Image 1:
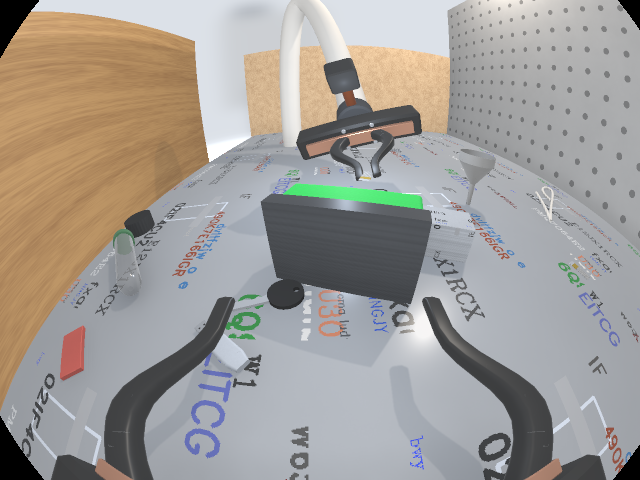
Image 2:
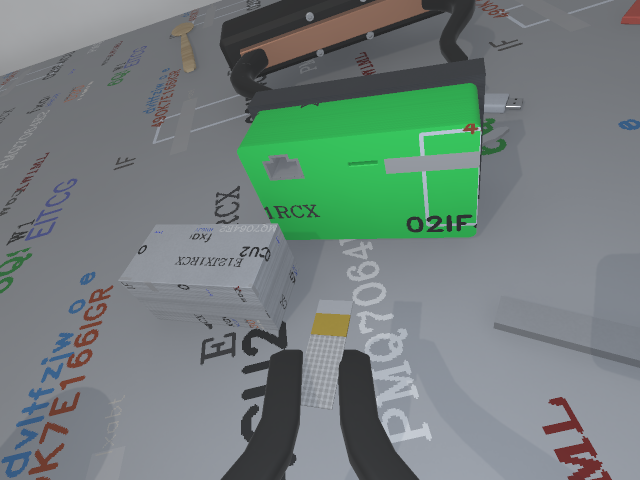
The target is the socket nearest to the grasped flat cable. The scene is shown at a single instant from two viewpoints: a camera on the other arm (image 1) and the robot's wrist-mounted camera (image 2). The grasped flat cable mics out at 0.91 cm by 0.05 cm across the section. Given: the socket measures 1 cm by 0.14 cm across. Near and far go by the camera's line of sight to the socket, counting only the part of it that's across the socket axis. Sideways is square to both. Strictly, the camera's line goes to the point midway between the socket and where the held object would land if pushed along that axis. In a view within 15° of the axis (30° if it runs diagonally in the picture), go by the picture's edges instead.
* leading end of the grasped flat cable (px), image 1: [363, 180]
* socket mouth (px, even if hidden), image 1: [348, 204]
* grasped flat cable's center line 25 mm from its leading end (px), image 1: [369, 172]
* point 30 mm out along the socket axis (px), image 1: [358, 187]
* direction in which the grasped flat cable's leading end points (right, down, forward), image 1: [-0.33, 0.52, -0.79]
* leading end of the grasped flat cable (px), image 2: [336, 300]
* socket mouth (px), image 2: [362, 163]
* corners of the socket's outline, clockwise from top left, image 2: [348, 163], [376, 161], [377, 164], [348, 166]
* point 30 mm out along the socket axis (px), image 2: [348, 227]
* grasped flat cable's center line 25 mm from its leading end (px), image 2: [314, 397]
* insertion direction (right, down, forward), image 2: [0.20, -0.75, 0.63]
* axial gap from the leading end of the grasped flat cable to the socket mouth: 53.8 mm
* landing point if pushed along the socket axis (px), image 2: [363, 169]
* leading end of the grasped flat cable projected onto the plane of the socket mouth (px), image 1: [348, 207]

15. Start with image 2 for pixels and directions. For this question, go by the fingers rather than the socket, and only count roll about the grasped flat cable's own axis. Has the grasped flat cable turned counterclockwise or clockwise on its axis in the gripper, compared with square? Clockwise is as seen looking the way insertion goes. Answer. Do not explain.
counterclockwise

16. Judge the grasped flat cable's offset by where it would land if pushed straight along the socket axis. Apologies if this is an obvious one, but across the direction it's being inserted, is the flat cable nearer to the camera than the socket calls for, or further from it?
further

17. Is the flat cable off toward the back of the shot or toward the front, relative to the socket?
Toward the back

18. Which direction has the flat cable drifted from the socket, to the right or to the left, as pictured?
It has drifted to the right.

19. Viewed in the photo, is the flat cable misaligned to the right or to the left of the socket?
Right

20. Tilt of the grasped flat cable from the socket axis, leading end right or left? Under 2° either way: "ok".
ok
